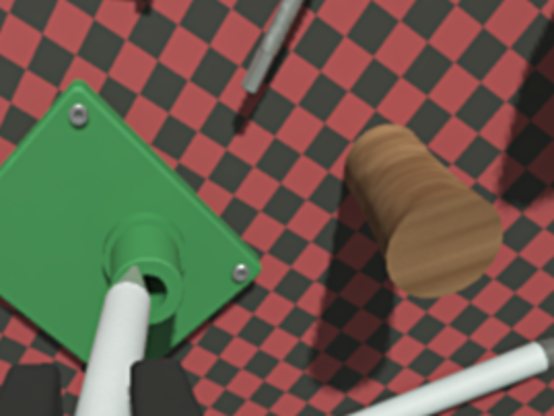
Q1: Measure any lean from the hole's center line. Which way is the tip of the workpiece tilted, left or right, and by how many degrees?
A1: Right, 5 degrees

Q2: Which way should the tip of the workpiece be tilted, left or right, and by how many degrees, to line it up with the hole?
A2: Left, 5 degrees

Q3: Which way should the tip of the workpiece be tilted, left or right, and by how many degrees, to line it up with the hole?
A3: Left, 5 degrees

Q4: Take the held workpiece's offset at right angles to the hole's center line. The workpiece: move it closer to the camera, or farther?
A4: Farther

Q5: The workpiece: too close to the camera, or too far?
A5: Too close

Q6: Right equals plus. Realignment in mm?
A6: 2.8 mm

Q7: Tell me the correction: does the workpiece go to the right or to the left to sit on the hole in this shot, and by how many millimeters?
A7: To the right, 2.8 millimeters

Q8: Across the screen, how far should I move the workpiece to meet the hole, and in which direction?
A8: 2.8 mm to the right

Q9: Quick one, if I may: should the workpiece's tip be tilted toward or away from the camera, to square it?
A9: Toward

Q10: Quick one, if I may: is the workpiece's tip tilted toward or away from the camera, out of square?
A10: Away

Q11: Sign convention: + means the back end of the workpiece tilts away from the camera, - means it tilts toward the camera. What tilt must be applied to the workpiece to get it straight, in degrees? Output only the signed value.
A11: +6
